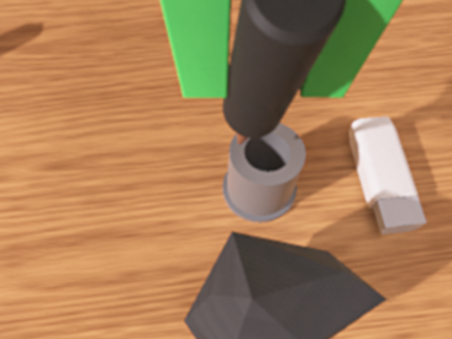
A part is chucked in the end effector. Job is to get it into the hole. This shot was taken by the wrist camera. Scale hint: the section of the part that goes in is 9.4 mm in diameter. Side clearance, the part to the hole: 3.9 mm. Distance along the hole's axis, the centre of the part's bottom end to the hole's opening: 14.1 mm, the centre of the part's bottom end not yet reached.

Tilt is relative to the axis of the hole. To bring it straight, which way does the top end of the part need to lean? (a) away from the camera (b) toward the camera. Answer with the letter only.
a

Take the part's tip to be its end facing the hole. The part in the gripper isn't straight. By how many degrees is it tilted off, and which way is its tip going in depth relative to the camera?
16.6°, tip away from the camera

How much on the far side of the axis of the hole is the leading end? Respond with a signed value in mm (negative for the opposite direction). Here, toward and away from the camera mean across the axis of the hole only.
-8

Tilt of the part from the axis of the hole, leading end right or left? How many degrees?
6.5 degrees left

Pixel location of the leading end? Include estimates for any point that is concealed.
[240, 141]

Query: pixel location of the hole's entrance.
[267, 151]

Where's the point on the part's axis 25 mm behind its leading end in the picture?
[253, 106]

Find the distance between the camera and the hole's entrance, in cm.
14.1 cm

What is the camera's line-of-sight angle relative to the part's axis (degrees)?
21.1

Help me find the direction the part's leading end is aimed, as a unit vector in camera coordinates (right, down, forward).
[-0.06, 0.02, 1.00]

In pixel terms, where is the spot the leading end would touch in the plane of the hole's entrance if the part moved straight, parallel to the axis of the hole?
[237, 166]

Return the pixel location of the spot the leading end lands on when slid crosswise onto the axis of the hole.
[273, 125]
